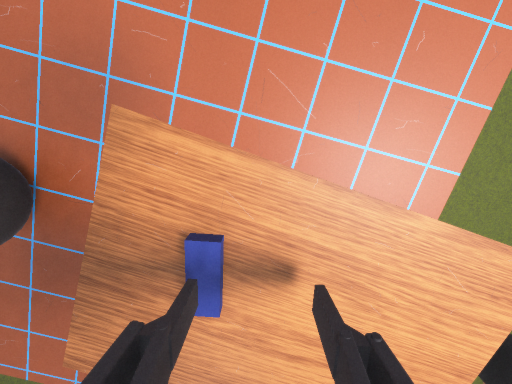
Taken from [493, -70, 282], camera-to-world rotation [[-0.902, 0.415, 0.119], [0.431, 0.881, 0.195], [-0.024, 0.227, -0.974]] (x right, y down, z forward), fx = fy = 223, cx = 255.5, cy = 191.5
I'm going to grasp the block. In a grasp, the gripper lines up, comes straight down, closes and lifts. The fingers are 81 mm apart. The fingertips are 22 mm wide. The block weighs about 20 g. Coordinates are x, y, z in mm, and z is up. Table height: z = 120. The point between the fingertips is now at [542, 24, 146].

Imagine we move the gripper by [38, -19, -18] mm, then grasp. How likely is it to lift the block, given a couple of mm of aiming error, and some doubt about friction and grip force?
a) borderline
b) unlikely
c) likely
c

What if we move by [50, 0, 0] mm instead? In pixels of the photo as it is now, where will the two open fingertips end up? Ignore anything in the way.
[138, 317] and [249, 322]

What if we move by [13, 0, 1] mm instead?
[181, 300] and [295, 305]

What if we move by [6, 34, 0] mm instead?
[213, 332] and [323, 338]
